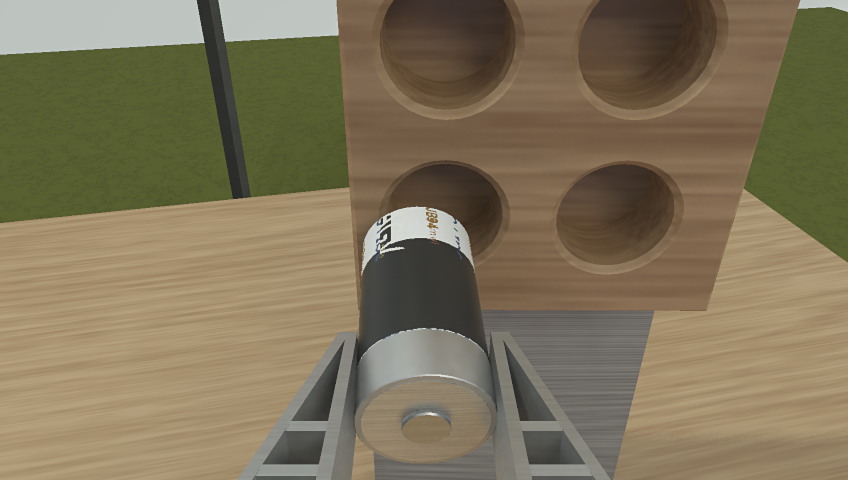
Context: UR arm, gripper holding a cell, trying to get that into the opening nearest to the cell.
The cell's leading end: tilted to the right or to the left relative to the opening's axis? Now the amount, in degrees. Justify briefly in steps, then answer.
Leading end at [416, 250]
50 mm back along its center line: [426, 423]
If it were straight, that would be at [412, 406]
The difference has a component of 13.1 px to the right
At about 5.64 px/mm, that's 13.1 / 5.64 = 2.3 mm
Its tail end leans asin(2.3 / 50) = 3° that way, so its leading end points to the left
Final answer: 3 degrees left
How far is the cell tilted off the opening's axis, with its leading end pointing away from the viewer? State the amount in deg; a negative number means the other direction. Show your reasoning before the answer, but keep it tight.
Leading end at [416, 250]
50 mm back along its center line: [426, 423]
If it were straight, that would be at [412, 406]
The difference has a component of 19.0 px away from the viewer
At about 3.94 px/mm, that's 19.0 / 3.94 = 4.8 mm
Its tail end leans asin(4.8 / 50) = 6° that way, so its leading end points toward the viewer
Final answer: -6
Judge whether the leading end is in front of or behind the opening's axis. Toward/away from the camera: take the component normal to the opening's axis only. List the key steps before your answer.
Leading end at [416, 250], opening at [444, 220]
Gap along the axis ≈ 4.3 mm
Pushed straight in, it lands at [417, 240]
Its miss has a component of 19.9 px away from the viewer
Scale that way ≈ 3.48 px/mm
Offset = 19.9 / 3.48 = 5.7 mm
Final answer: Behind
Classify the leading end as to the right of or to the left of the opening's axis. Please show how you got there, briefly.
Leading end at [416, 250], opening at [444, 220]
Gap along the axis ≈ 4.3 mm
Pushed straight in, it lands at [417, 240]
Its miss has a component of 27.6 px to the left
Scale that way ≈ 4.08 px/mm
Offset = 27.6 / 4.08 = 6.8 mm
Final answer: Left
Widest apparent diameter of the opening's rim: 117 px
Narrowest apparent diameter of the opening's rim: 101 px
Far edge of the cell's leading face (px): [417, 289]
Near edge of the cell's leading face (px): [415, 205]
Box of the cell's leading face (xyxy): [363, 206, 470, 289]
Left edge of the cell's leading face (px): [363, 251]
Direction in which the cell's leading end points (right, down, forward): [-0.04, -0.61, 0.79]
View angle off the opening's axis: 30 degrees
